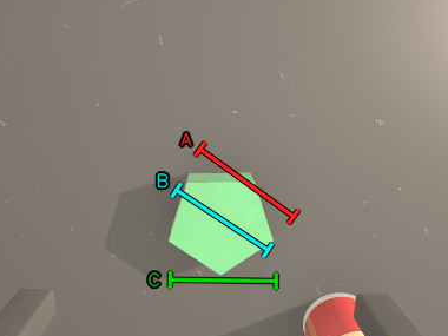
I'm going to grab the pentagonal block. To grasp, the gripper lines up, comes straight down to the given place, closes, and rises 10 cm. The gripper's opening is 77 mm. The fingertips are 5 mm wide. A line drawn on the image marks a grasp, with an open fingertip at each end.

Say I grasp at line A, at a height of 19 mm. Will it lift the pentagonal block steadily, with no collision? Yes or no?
No
